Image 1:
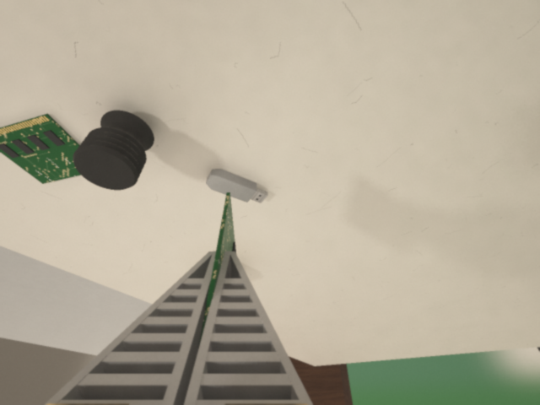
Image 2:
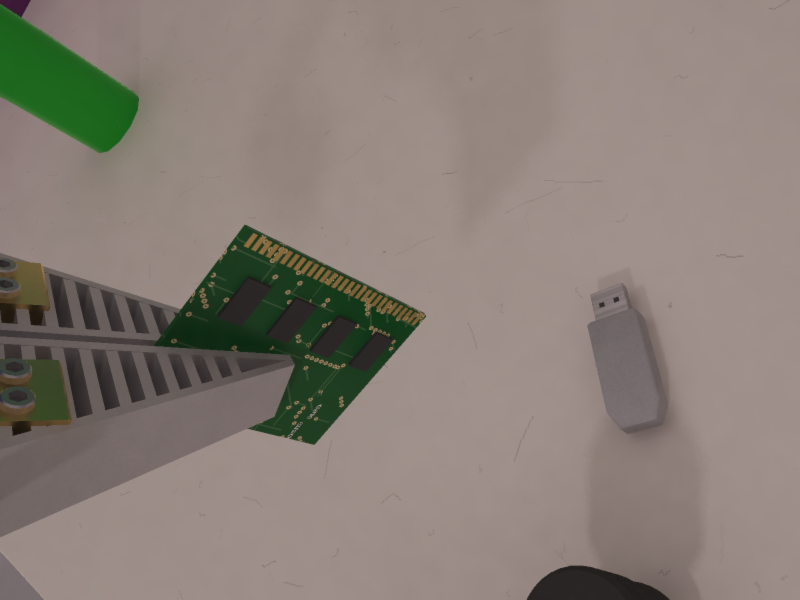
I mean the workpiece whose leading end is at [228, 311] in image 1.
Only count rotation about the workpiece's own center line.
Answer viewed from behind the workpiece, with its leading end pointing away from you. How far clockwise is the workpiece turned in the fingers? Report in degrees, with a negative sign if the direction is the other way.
0
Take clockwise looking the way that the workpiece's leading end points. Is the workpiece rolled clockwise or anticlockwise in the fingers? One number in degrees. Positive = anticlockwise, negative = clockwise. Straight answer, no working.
0
